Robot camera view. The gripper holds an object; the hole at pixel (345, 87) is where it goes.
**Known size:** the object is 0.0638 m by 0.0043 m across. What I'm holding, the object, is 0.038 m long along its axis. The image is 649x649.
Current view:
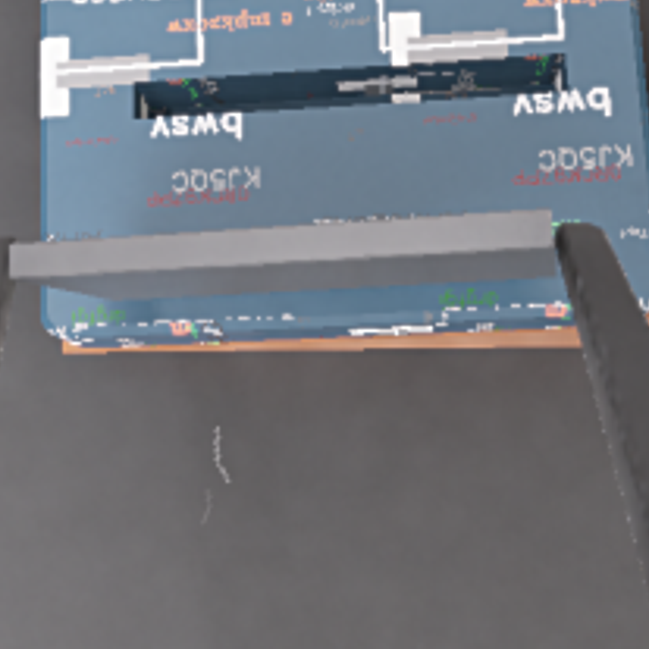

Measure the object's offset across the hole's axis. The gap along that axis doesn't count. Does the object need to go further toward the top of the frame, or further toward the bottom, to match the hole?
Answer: Further toward the top

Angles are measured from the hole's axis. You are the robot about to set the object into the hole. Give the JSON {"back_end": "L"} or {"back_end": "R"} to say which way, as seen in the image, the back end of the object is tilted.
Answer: {"back_end": "L"}

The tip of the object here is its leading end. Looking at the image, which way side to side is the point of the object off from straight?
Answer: Right

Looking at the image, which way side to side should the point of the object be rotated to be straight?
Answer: Left

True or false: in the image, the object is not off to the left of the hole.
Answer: False

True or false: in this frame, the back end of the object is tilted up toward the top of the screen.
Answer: False
